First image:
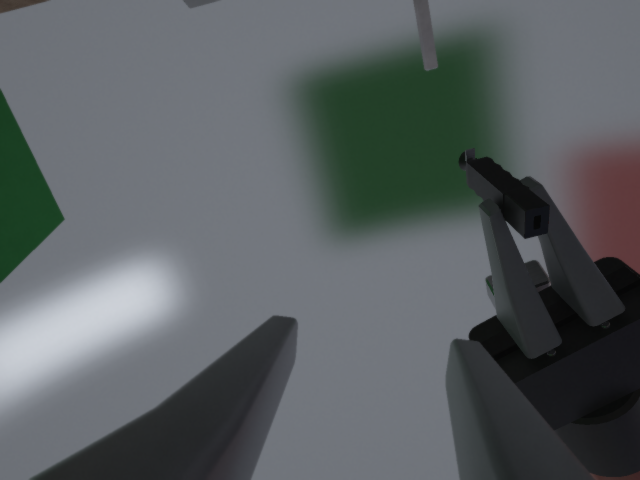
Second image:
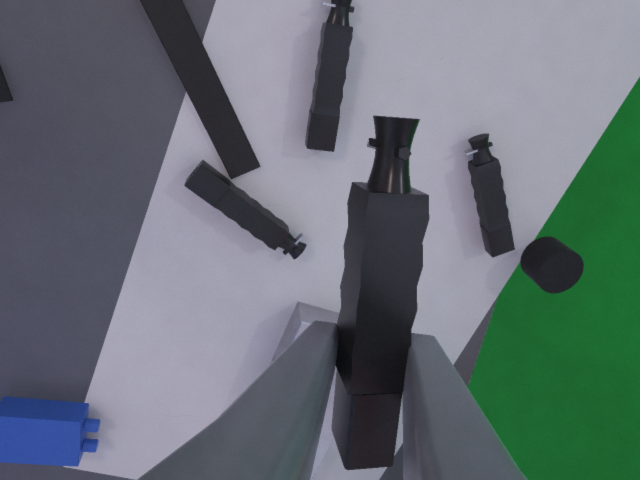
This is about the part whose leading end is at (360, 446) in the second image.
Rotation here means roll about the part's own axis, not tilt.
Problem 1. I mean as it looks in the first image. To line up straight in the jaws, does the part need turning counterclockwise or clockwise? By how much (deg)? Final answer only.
20° counterclockwise

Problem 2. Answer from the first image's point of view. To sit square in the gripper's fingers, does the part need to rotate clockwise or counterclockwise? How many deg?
20° counterclockwise
